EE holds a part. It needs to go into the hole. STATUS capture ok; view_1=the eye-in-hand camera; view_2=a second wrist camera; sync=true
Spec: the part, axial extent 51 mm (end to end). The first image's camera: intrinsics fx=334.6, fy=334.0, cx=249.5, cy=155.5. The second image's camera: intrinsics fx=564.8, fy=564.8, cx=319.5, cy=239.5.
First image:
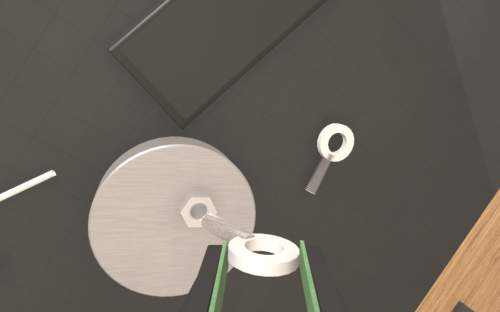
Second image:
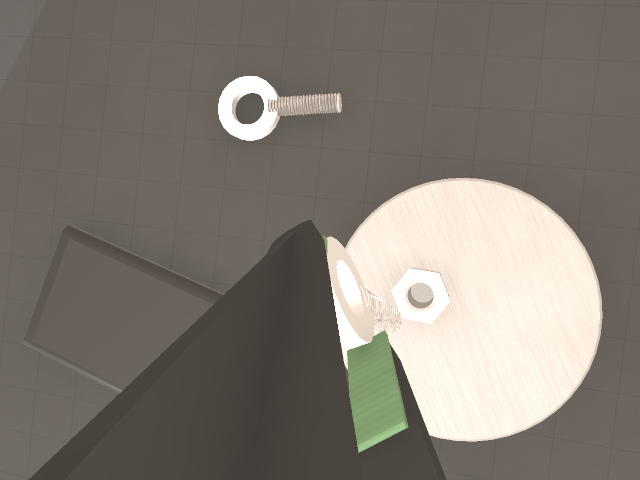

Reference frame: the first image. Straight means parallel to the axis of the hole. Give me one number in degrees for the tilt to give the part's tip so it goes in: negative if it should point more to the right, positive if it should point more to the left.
-21°
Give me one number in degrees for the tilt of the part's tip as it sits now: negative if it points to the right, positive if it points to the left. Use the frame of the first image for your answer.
+21°
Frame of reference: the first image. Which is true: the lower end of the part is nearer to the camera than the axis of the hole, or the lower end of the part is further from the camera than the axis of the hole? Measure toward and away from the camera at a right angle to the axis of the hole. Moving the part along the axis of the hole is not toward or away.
Nearer
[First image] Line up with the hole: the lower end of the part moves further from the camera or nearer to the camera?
Further
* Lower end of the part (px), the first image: (208, 220)
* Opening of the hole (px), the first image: (199, 212)
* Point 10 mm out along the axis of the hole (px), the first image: (202, 220)
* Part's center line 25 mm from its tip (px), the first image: (241, 240)
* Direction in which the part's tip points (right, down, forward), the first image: [-0.62, -0.15, 0.77]
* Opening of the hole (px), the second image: (420, 295)
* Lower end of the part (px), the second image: (389, 321)
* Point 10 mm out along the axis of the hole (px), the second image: (419, 298)
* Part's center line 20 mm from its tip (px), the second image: (366, 307)
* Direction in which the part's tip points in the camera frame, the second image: [0.40, 0.30, 0.86]
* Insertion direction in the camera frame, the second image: [0.21, 0.00, 0.98]
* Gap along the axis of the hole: 31 mm
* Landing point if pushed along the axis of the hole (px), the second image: (397, 309)
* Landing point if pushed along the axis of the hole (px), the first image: (197, 197)
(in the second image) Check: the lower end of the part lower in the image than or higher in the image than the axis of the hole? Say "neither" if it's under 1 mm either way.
Lower
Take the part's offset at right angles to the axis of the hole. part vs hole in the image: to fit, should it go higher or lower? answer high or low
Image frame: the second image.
high
